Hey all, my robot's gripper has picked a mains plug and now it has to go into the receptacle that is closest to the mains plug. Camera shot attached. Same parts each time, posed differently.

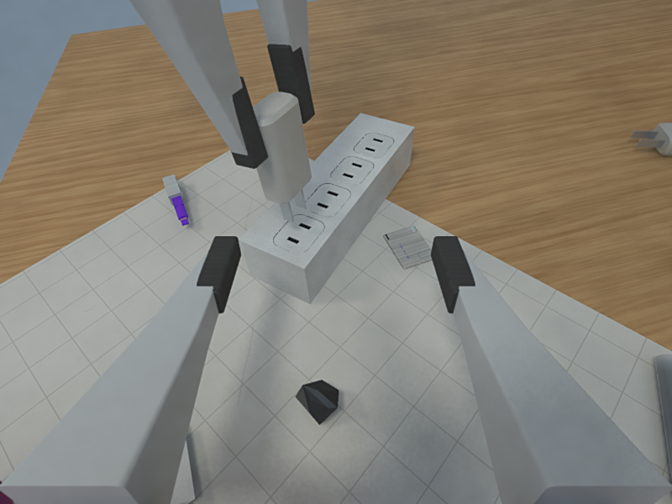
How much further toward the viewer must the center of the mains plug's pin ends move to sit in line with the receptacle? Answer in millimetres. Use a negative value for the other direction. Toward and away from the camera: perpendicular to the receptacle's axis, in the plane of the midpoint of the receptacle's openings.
4.9

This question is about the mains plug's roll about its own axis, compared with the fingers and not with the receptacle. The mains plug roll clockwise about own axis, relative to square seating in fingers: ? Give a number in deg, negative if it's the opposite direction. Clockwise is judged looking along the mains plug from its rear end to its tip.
0

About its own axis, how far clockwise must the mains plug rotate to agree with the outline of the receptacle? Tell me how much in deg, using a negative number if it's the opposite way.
0

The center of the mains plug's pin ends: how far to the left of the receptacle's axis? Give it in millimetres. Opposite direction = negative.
0.3
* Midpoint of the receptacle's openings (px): (299, 233)
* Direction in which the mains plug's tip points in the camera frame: [0.10, 0.67, 0.74]

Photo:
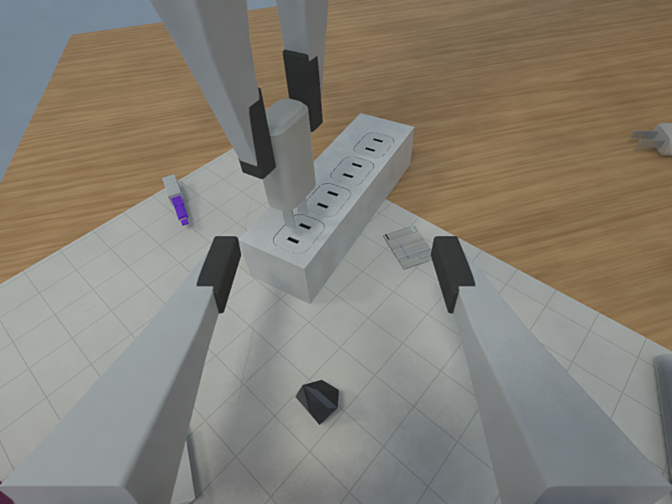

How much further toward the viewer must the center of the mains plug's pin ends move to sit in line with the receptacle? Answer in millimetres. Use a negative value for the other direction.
0.0

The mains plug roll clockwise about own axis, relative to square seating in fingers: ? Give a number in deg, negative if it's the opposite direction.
0

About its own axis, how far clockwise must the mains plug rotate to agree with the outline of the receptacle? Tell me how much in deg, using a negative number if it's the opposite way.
0

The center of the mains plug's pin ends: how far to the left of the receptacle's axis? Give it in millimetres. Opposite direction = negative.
0.0
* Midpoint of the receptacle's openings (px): (299, 233)
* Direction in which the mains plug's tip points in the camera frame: [0.04, 0.65, 0.76]

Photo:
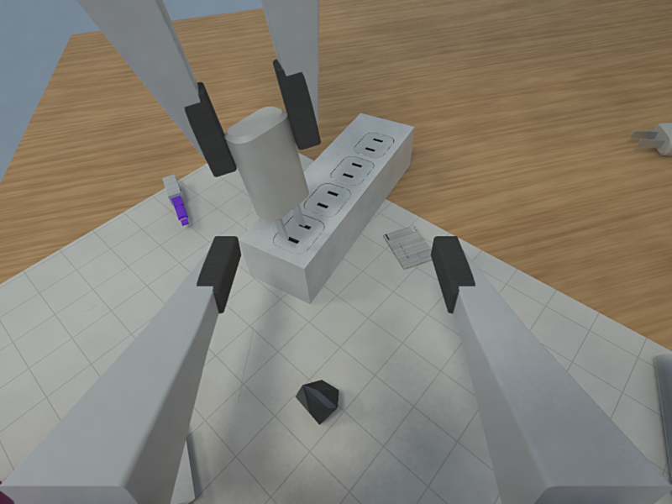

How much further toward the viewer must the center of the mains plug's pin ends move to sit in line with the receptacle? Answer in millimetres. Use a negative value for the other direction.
-8.8

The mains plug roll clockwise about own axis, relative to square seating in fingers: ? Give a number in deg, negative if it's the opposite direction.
-30

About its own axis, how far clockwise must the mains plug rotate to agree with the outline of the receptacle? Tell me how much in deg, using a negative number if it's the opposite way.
-13

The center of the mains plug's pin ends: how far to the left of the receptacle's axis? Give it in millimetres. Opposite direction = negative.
3.2
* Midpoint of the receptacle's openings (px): (299, 233)
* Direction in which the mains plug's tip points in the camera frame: [0.17, 0.68, 0.71]

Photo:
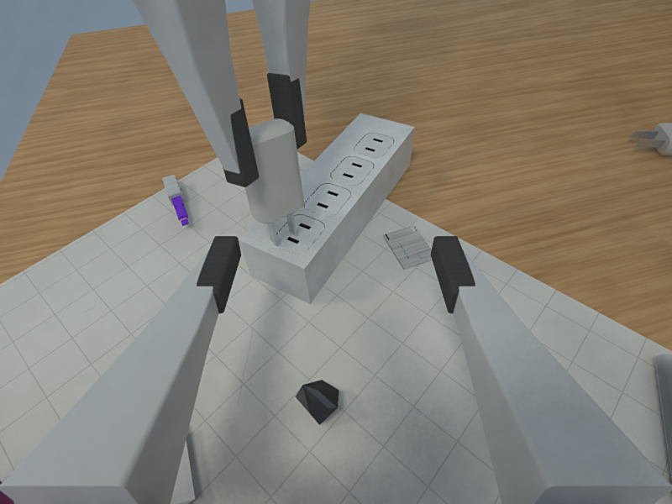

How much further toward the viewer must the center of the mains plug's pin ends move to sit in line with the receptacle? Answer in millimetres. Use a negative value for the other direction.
-2.6

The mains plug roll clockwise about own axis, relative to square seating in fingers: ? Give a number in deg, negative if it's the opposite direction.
23

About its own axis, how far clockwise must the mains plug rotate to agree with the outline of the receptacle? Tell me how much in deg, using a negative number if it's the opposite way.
-23

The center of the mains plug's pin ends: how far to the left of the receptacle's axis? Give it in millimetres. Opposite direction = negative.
9.2
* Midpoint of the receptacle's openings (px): (299, 233)
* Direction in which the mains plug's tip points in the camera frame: [0.06, 0.76, 0.65]

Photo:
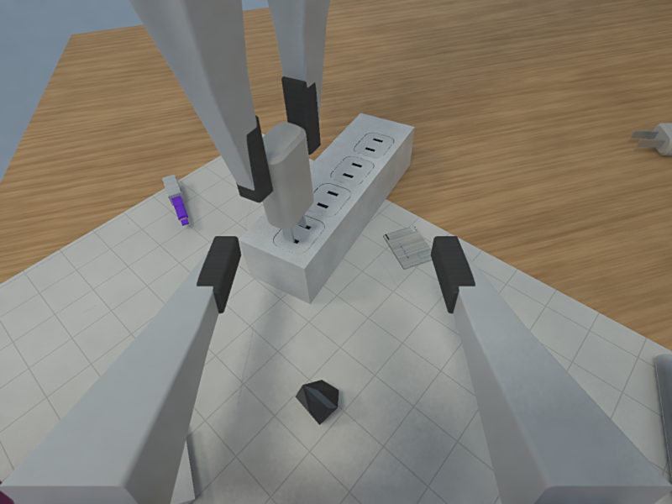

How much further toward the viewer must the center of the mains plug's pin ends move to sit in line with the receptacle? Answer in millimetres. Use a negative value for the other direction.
-1.1

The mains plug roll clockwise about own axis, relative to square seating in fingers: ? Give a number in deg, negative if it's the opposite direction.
0

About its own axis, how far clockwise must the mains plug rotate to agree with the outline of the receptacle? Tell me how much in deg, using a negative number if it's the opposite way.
0

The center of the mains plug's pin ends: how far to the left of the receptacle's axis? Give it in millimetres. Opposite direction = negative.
2.0
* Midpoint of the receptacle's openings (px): (299, 233)
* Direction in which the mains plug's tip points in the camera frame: [0.04, 0.59, 0.80]

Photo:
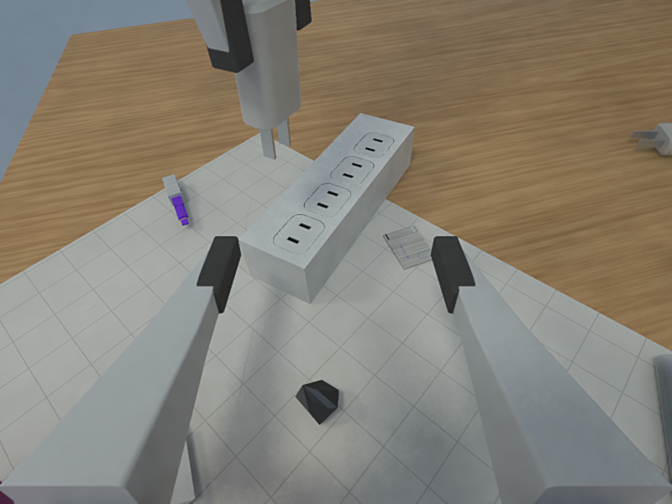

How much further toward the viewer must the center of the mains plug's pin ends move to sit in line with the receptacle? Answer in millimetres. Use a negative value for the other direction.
2.9

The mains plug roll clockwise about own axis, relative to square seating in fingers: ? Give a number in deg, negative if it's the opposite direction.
0

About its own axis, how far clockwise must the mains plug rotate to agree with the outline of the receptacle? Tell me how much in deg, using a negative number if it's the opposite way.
1

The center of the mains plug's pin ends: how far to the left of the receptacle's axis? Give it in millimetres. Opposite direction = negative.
3.6
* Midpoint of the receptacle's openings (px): (299, 233)
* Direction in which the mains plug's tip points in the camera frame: [-0.01, 0.66, 0.75]

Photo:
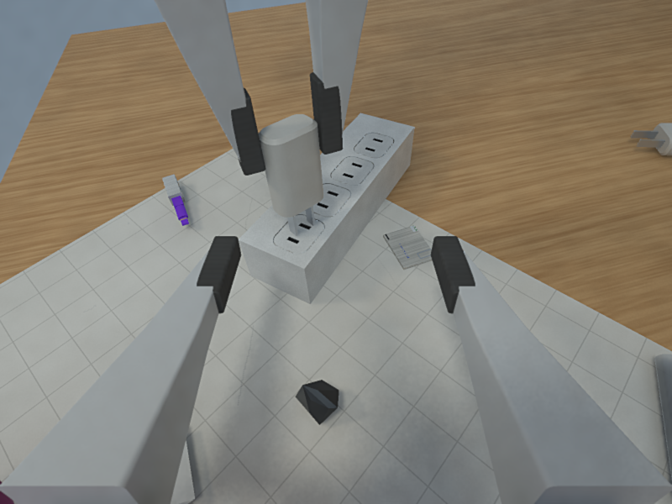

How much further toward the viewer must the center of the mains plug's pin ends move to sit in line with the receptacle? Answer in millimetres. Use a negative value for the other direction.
3.1

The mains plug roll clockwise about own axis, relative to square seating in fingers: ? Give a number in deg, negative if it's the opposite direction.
-18

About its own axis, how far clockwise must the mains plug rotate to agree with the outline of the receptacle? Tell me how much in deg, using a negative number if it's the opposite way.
-20

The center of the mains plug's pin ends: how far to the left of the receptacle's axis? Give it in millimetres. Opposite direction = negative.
-2.5
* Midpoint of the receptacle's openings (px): (299, 233)
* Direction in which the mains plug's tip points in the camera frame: [0.05, 0.69, 0.72]

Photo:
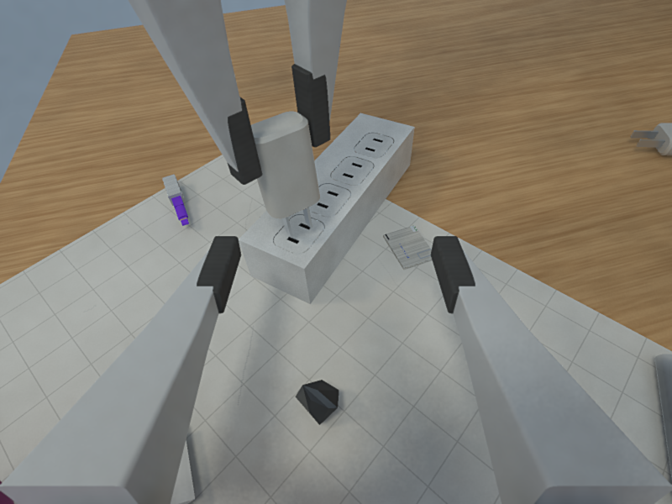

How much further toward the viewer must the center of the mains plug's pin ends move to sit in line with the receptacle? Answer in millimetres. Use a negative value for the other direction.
-3.8

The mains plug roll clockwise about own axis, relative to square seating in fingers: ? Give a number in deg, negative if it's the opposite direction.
9

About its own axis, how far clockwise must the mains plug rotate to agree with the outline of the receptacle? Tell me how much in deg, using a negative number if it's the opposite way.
-29

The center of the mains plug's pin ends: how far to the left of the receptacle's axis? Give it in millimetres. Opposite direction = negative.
-0.6
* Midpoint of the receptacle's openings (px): (299, 233)
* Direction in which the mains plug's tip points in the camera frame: [0.10, 0.68, 0.73]
